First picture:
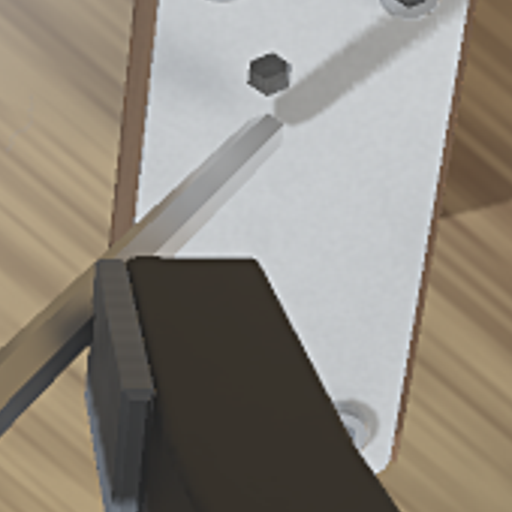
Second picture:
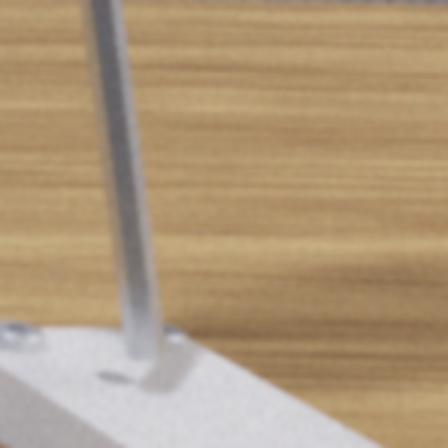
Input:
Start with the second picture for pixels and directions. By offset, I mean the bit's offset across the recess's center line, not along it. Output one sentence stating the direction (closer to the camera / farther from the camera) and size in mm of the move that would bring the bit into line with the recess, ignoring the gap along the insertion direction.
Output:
Move it 3.5 mm farther from the camera.
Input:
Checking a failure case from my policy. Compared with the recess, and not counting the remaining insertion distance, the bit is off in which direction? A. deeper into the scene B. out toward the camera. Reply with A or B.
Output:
B
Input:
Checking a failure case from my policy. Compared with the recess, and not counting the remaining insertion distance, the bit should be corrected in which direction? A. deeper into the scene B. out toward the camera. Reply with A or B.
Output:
A
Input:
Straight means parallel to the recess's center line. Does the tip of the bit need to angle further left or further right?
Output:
Further left
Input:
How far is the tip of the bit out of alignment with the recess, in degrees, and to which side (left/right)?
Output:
17 degrees, right
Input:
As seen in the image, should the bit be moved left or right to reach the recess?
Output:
Left
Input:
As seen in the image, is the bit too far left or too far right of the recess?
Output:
Too far right
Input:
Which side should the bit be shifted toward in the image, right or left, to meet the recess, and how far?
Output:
Left, 2.6 mm
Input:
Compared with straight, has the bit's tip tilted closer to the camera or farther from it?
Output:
Farther from the camera.
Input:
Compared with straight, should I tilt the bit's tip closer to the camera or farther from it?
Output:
Closer to the camera.
